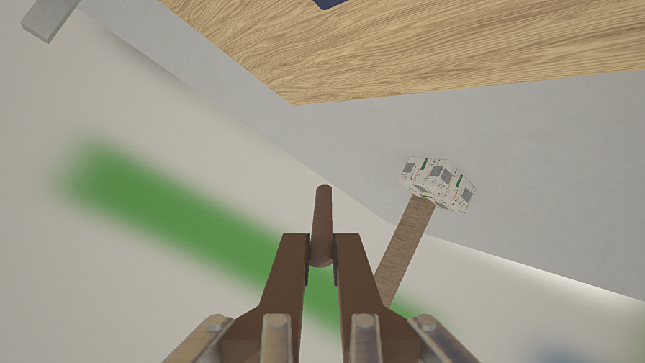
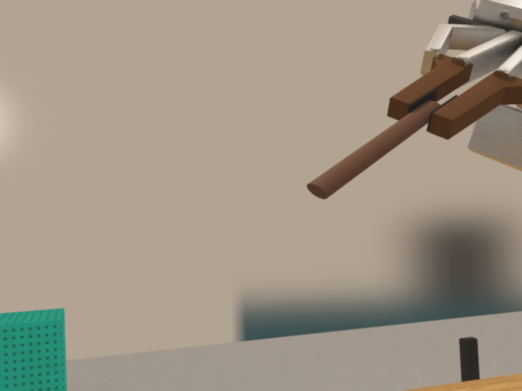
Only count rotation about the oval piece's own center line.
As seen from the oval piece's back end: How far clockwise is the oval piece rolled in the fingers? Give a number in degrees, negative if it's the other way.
-5
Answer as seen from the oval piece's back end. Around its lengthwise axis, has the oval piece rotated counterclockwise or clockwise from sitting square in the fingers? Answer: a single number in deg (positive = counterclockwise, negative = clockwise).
5
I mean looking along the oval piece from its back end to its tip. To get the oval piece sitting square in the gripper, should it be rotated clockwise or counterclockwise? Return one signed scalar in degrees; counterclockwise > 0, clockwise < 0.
-5
